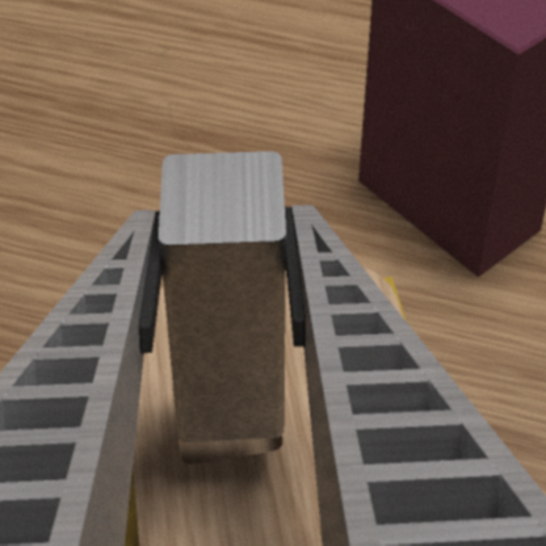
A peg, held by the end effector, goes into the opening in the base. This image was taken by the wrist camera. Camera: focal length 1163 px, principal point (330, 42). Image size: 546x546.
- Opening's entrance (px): (226, 413)
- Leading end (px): (230, 393)
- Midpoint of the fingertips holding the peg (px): (224, 220)
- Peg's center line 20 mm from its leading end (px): (227, 317)
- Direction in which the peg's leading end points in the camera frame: [-0.03, 0.78, 0.63]
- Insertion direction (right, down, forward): [-0.04, 0.78, 0.62]
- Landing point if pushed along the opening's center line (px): (231, 438)
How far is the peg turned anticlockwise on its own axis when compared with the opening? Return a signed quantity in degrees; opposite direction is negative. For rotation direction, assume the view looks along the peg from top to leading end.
-8
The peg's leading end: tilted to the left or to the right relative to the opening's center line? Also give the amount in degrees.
1° right
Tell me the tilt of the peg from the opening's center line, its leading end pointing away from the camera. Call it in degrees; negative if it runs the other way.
0
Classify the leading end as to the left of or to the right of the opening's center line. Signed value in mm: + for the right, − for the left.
+0.8
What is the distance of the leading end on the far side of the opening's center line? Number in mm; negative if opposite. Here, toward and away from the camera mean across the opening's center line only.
-5.1
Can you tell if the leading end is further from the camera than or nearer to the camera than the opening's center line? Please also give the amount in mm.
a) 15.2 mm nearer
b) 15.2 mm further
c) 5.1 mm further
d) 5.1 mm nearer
d
